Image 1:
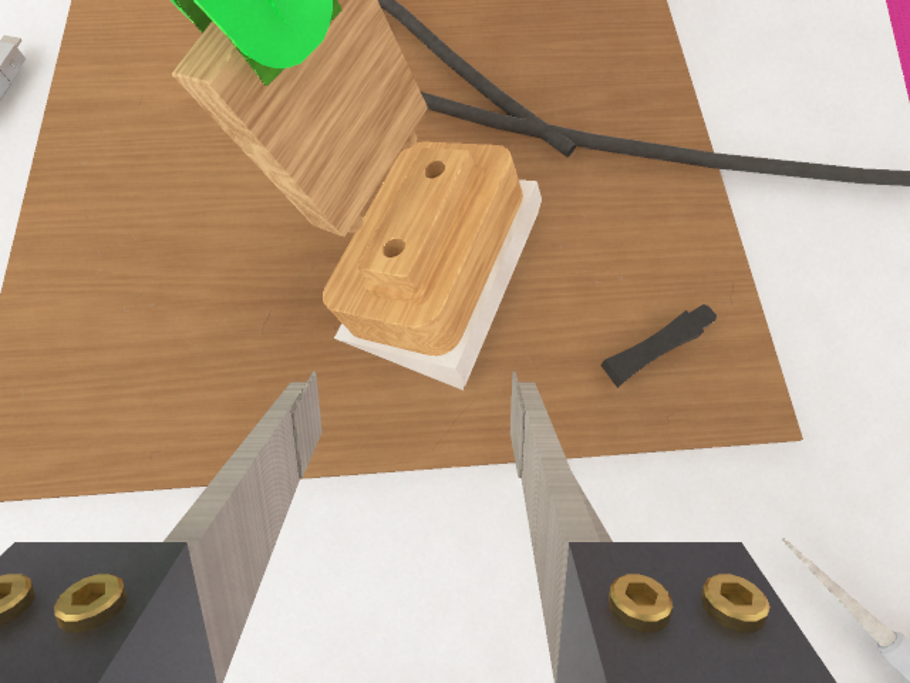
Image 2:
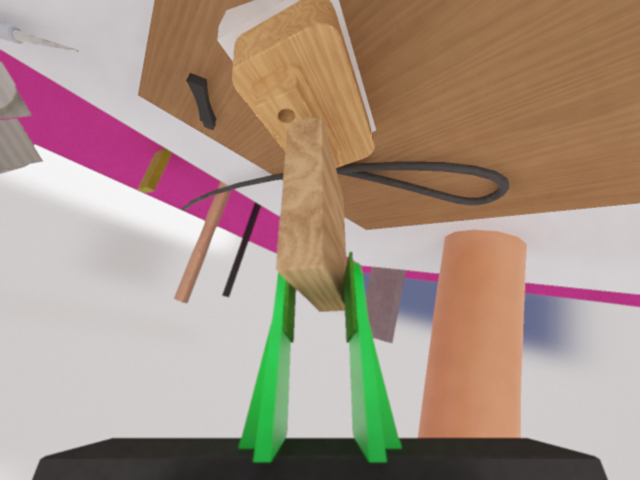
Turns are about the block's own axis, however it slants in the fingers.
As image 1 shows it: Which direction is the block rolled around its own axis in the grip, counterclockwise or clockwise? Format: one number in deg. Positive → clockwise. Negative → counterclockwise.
-13.4
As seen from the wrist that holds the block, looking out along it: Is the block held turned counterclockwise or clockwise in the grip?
counterclockwise
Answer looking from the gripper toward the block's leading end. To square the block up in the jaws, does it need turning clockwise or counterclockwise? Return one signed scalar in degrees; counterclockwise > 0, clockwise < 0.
-13.4
